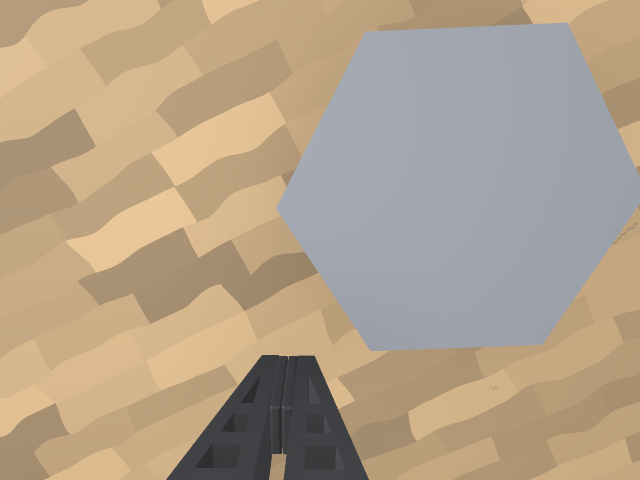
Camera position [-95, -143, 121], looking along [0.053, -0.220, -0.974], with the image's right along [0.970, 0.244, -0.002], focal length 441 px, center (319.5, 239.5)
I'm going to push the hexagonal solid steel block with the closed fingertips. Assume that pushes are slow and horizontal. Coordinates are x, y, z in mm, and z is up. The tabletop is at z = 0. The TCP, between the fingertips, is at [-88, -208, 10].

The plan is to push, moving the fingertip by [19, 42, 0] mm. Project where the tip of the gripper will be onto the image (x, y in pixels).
[397, 248]

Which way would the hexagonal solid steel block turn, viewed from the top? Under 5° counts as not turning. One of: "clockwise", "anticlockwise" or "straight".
straight
